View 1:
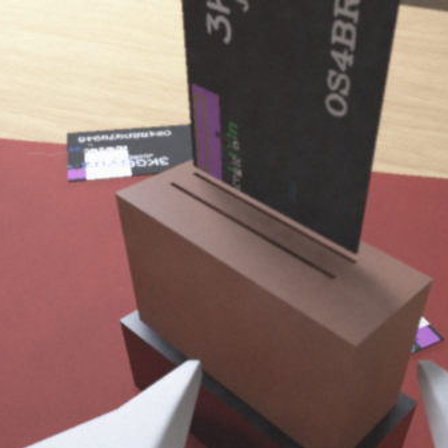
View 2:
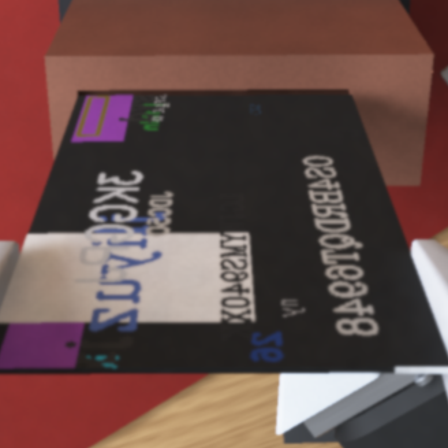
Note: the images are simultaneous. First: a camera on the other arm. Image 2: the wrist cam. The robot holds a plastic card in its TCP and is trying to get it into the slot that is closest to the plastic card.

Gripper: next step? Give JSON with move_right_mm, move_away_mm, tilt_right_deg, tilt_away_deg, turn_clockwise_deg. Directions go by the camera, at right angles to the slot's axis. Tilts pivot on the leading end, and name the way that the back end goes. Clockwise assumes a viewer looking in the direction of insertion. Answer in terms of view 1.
{"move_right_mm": -0.2, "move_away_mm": 0.1, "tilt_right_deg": 0, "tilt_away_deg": 0, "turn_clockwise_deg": 0}
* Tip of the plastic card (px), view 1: (268, 206)
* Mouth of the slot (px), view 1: (267, 214)
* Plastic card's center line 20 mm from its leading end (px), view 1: (270, 128)
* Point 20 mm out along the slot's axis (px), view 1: (269, 138)
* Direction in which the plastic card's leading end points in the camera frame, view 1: [-0.07, 0.72, 0.69]
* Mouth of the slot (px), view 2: (213, 93)
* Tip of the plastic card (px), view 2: (214, 96)
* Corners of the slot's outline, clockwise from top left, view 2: (81, 90), (346, 88), (346, 95), (81, 97)
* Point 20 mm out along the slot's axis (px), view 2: (213, 133)
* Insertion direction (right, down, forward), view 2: [0.00, -0.44, 0.90]
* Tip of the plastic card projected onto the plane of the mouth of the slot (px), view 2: (214, 92)
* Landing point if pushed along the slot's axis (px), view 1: (268, 214)
